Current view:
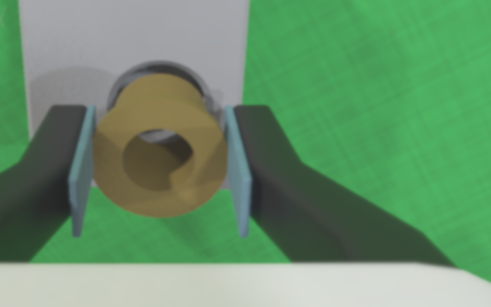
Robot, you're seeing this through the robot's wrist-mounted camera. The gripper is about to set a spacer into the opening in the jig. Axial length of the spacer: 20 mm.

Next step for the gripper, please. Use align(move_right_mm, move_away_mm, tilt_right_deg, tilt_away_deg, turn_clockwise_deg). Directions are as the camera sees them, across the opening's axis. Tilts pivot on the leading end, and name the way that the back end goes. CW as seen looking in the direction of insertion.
align(-0.1, 0.0, 0, 0, 0)
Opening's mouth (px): [160, 109]
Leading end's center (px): [160, 115]
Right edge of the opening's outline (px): [206, 110]
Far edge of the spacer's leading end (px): [159, 155]
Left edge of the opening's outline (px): [114, 107]
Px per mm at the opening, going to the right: 4.2
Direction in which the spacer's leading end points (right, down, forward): [0.02, -0.44, 0.90]
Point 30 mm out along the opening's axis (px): [158, 180]
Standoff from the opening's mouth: 3.1 mm
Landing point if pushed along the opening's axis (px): [160, 109]
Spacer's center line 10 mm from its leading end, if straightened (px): [159, 137]
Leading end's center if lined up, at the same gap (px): [160, 115]
